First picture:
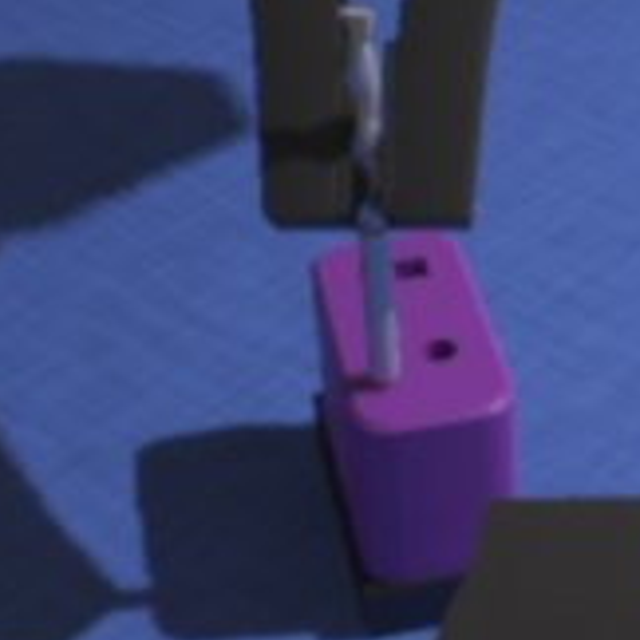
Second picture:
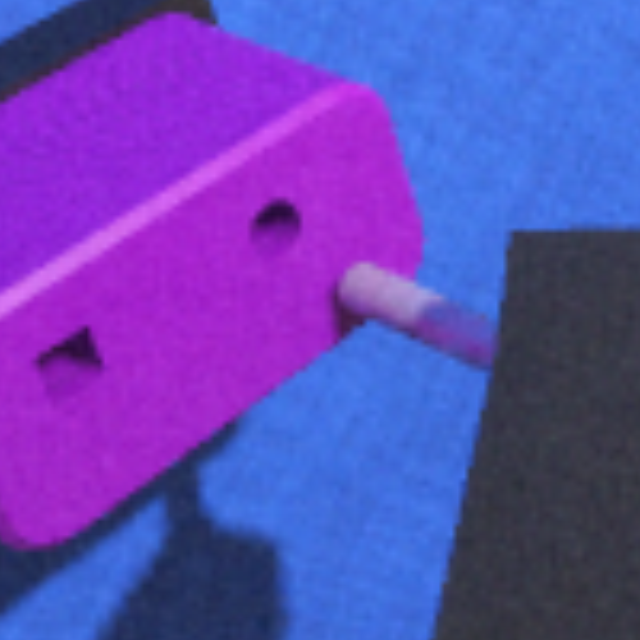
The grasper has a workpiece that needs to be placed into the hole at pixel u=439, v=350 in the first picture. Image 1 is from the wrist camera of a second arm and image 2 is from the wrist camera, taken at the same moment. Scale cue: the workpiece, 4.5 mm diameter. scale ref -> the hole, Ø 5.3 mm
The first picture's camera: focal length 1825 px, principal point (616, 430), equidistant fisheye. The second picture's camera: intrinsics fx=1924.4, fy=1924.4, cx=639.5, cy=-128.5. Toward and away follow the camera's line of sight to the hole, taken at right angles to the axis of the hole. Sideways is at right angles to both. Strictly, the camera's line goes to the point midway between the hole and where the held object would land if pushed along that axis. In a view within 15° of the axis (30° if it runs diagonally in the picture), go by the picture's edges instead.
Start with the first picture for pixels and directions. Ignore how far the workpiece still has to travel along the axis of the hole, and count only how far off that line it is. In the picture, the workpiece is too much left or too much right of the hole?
Too much left

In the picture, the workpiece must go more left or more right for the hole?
More right

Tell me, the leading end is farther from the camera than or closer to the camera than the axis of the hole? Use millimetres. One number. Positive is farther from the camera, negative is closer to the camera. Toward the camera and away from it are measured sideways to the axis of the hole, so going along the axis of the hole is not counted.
-6

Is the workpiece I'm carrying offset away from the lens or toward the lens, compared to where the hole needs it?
It's offset toward the lens.

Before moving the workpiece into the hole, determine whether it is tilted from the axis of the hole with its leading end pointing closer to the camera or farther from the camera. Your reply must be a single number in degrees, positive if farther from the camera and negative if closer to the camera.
2

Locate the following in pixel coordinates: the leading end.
(384, 374)

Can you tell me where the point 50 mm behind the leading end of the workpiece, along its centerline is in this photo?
(361, 77)

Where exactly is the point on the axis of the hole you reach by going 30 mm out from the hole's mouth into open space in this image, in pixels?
(430, 178)

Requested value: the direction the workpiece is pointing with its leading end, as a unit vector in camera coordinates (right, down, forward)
[-0.02, 0.73, 0.69]

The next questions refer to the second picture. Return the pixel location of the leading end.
(356, 284)

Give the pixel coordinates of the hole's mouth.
(275, 229)

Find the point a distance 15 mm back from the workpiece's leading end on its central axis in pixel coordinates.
(465, 335)

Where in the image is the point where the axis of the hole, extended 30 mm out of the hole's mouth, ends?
(494, 339)

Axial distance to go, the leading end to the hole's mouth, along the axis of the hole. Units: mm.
1 mm

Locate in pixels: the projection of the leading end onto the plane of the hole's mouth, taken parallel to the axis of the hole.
(347, 280)

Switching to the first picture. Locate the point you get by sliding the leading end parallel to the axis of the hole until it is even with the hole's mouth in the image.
(384, 381)

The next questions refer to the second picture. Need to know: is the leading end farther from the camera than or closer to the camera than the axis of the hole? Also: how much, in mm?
farther, 10 mm
